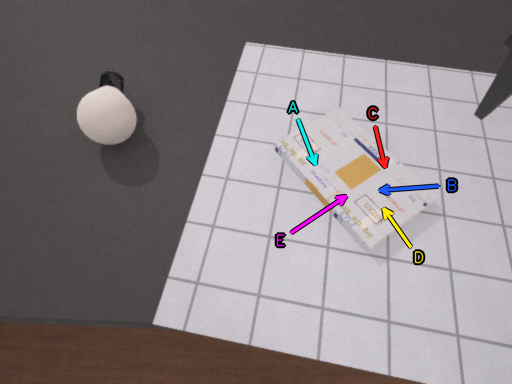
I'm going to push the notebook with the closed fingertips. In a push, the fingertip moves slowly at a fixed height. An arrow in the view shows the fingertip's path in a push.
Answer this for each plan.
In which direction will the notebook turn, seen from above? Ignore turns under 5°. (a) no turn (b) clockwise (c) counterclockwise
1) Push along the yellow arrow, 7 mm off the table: a
